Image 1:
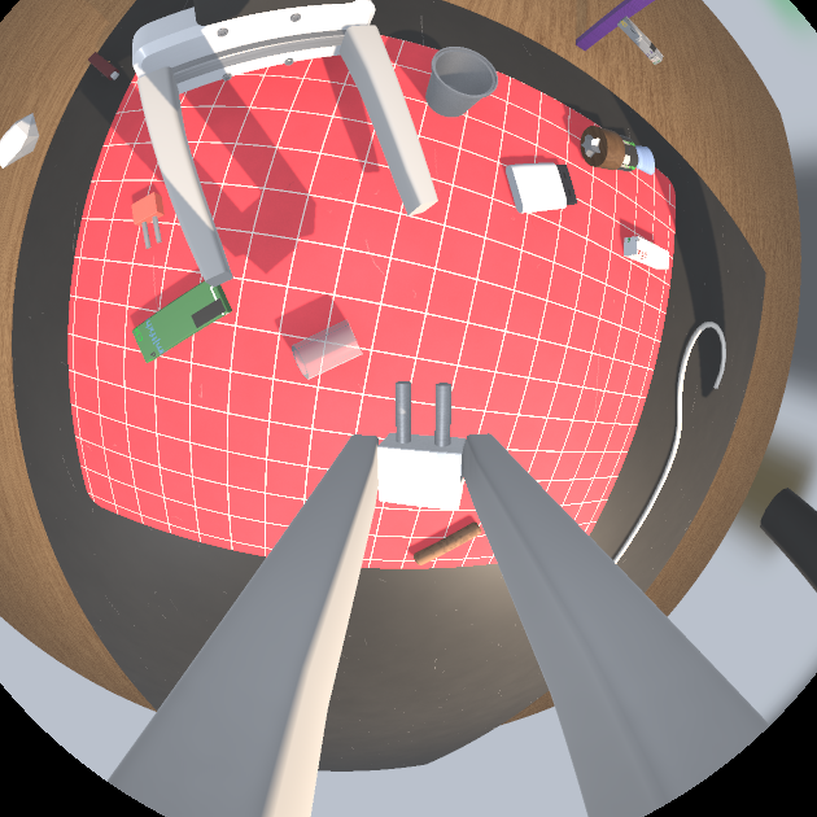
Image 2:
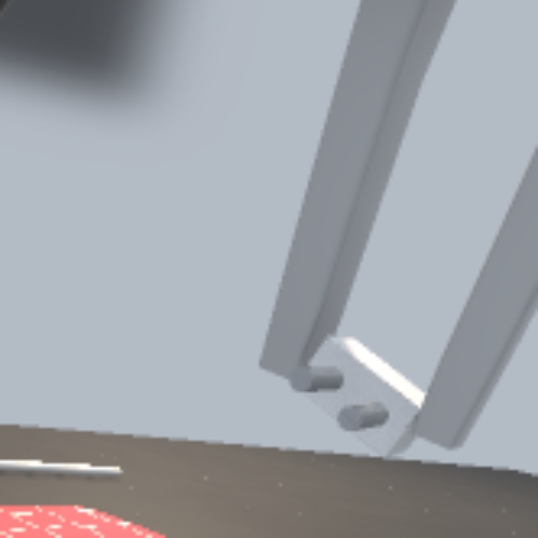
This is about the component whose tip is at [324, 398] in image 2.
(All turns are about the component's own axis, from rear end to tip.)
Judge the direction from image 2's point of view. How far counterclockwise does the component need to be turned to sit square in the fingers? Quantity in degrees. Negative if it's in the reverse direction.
+15
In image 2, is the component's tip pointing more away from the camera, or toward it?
toward
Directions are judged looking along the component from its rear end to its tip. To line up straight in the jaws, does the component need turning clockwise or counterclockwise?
clockwise
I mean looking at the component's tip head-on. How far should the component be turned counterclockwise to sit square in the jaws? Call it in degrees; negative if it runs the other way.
+15
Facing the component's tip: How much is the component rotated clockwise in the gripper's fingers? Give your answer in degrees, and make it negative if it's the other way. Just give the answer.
+15
